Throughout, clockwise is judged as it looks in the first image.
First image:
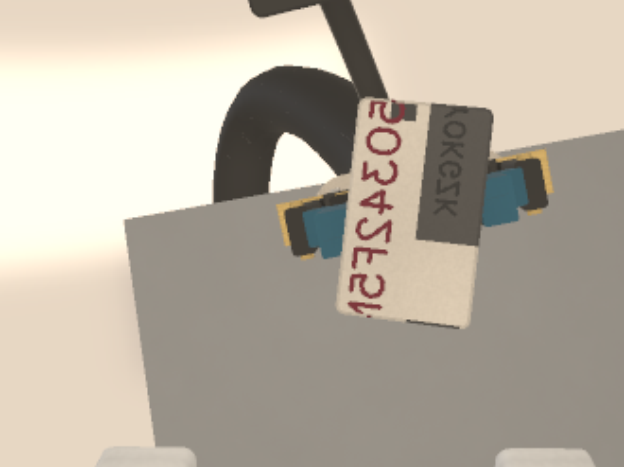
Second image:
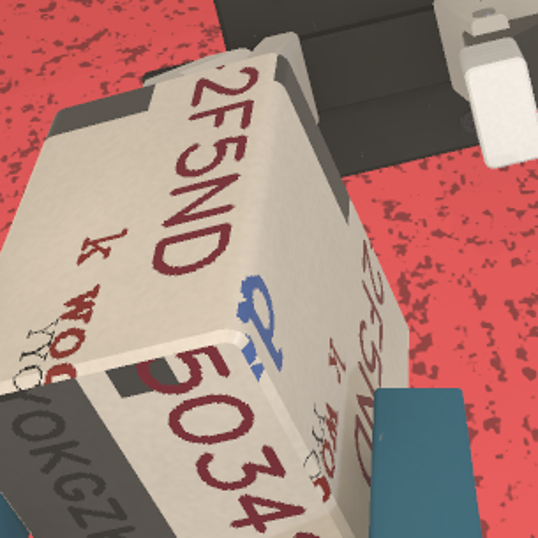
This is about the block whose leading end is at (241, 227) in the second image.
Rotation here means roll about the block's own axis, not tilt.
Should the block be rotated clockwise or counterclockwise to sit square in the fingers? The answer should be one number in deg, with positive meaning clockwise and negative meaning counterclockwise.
-18
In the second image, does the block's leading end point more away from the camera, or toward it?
away
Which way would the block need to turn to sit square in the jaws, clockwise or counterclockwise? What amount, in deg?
counterclockwise, 18°
